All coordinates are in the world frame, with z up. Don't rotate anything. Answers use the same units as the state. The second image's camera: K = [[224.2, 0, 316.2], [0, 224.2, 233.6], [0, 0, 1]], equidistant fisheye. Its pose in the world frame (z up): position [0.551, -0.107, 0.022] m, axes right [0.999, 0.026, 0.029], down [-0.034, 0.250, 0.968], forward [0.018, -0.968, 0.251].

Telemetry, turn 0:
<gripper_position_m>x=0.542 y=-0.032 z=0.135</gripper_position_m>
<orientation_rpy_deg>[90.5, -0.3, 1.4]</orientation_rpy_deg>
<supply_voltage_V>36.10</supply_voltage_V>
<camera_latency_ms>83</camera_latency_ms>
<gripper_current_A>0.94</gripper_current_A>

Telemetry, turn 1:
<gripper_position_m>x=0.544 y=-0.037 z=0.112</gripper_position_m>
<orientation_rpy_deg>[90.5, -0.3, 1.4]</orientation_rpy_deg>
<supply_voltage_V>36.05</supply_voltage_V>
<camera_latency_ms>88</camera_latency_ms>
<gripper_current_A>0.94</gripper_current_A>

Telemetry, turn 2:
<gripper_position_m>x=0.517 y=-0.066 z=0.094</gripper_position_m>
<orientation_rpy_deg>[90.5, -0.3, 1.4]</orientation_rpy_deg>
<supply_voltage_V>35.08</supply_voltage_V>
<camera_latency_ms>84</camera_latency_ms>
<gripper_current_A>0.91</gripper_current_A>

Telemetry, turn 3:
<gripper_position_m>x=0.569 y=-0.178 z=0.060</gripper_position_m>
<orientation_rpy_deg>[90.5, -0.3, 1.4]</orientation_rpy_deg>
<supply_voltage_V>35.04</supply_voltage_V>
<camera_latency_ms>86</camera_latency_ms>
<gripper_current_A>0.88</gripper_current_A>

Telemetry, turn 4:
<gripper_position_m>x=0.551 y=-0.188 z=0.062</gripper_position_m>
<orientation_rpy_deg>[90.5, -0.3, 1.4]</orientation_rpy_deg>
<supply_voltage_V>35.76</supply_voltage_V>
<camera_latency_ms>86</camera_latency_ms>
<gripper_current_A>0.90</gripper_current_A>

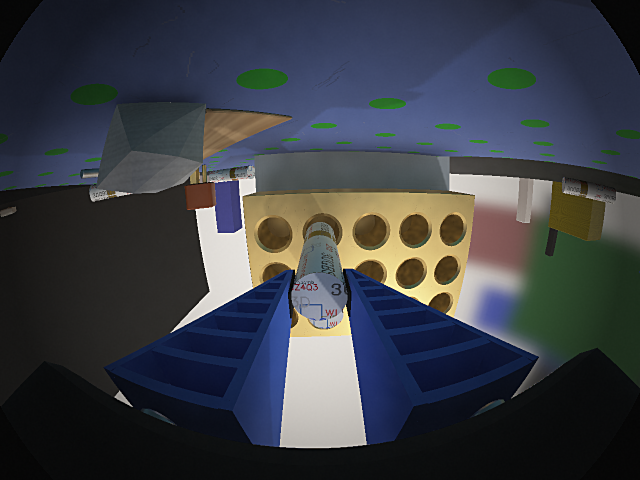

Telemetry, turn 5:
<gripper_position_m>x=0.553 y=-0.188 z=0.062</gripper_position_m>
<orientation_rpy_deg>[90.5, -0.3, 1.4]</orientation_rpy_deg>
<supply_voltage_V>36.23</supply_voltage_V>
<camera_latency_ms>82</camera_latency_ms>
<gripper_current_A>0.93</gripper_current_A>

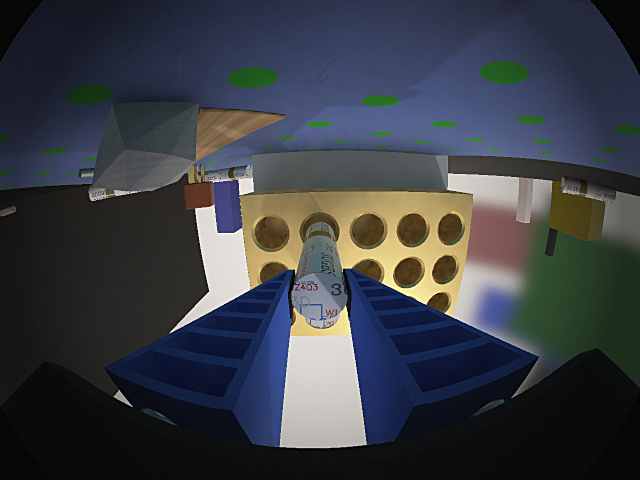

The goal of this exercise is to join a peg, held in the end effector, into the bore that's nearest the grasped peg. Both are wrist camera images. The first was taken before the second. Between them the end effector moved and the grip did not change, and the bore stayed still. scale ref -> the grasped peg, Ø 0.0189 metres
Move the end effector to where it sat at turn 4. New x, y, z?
x=0.551 y=-0.188 z=0.062
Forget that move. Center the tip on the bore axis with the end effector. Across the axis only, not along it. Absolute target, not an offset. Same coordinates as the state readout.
x=0.553 y=-0.188 z=0.059
